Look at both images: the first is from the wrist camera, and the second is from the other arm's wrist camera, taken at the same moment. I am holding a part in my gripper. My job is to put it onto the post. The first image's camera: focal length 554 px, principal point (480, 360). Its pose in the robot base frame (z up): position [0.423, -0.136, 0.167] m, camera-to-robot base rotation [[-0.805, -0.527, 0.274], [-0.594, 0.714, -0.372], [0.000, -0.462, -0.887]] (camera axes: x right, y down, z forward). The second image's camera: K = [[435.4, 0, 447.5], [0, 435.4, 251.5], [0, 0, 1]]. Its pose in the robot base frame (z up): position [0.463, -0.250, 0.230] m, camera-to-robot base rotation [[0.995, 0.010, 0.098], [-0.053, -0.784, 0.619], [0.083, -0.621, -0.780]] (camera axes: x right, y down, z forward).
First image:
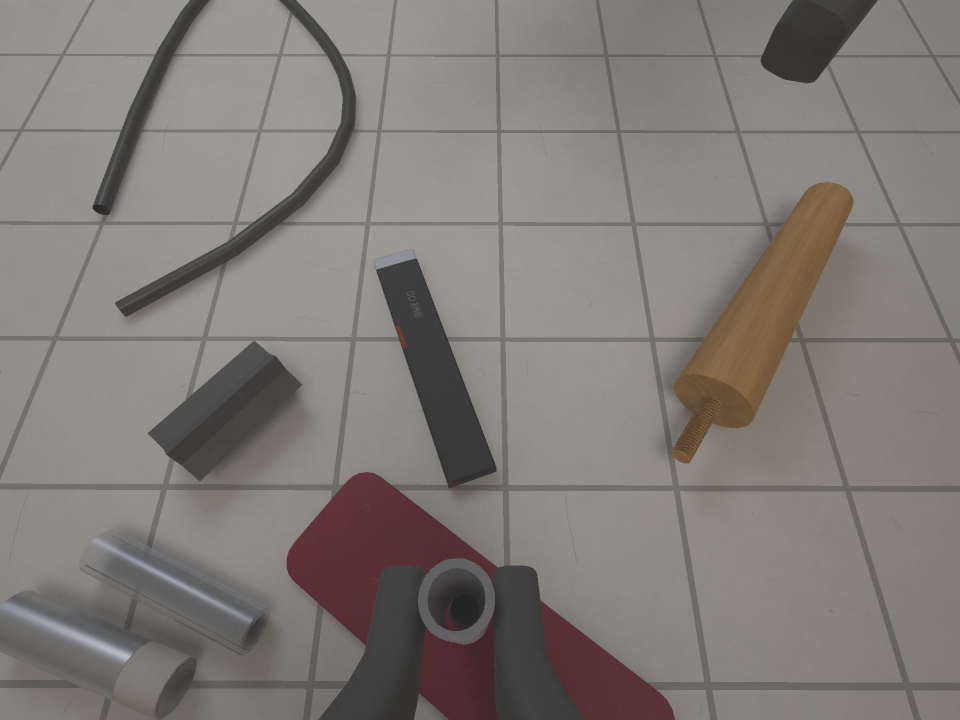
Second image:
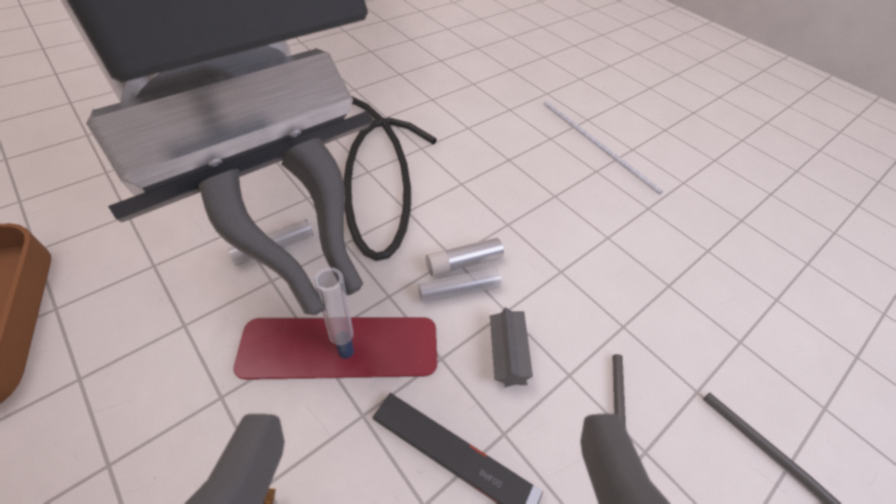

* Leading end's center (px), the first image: (464, 615)
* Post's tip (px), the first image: (464, 609)
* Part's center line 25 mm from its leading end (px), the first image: (461, 609)
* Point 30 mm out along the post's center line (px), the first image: (461, 599)
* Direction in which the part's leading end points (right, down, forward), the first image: [0.00, 0.46, 0.89]
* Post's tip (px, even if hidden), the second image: (342, 336)
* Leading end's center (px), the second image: (341, 334)
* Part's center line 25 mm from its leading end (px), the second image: (335, 310)
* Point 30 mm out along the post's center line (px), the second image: (335, 306)
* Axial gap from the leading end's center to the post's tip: 0.1 mm
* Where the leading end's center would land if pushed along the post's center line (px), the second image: (341, 334)
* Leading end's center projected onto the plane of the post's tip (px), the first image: (464, 615)
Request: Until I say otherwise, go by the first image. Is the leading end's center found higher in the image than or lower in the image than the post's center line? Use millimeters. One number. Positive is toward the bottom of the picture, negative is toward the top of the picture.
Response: +1.5
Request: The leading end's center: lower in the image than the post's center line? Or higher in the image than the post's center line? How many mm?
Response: Lower, 1.5 mm
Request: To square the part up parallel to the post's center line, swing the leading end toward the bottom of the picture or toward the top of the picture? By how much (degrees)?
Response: 0°
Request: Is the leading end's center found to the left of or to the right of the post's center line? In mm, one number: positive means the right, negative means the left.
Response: -0.1
